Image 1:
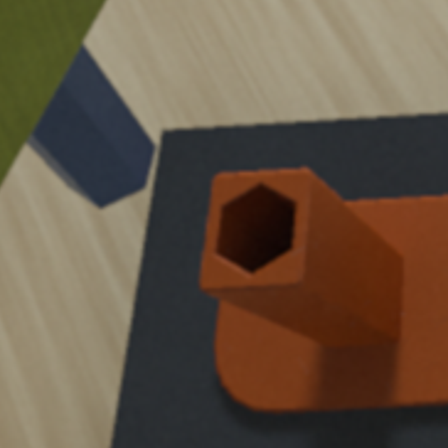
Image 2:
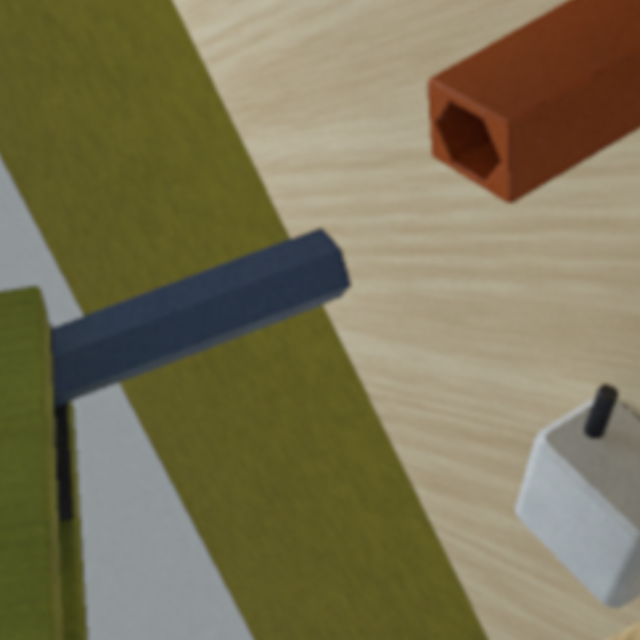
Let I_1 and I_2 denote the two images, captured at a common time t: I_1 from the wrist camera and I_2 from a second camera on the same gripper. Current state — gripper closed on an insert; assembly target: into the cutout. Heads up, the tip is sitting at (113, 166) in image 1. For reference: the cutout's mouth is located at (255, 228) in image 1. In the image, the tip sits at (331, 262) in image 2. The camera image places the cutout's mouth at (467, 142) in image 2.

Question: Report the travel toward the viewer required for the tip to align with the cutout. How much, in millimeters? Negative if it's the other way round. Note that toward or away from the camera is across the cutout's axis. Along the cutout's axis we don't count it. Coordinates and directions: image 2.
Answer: 10
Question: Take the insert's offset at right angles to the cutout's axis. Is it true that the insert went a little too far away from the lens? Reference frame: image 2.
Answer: Yes
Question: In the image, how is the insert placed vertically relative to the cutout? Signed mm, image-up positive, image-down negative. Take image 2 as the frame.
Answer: -5 mm
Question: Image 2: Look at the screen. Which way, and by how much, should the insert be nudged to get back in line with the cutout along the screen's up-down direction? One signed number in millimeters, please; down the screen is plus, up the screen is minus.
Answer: -5 mm
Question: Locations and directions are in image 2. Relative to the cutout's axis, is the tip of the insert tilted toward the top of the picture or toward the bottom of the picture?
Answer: Down
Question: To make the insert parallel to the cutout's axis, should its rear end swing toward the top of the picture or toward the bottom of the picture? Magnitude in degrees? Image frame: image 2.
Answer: 9.1° down
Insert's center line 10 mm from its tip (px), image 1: (82, 128)
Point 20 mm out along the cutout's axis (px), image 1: (194, 188)
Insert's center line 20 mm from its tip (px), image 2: (188, 316)
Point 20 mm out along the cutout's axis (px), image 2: (332, 219)
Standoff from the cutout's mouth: 19 mm
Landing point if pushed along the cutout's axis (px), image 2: (451, 192)
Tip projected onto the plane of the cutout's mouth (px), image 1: (180, 206)
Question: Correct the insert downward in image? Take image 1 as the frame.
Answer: Yes
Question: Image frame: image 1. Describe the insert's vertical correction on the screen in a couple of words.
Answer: Move it down
